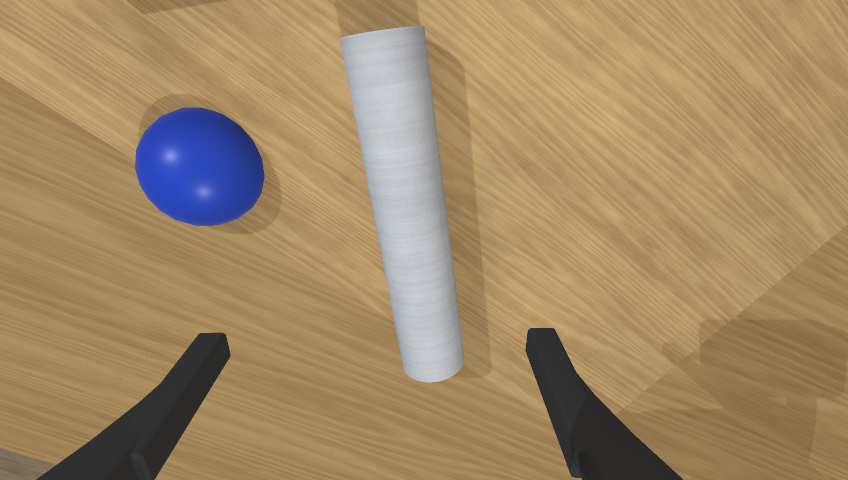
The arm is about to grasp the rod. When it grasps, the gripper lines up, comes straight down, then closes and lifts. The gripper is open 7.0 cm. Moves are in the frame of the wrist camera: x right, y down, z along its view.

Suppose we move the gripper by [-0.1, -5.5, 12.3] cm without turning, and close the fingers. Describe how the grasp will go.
It's held firmly, and lifts cleanly.

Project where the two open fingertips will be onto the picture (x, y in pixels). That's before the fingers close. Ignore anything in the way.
[334, 181] and [469, 180]

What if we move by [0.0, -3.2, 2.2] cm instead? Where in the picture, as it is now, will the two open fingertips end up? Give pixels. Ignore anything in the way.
[264, 213] and [507, 210]
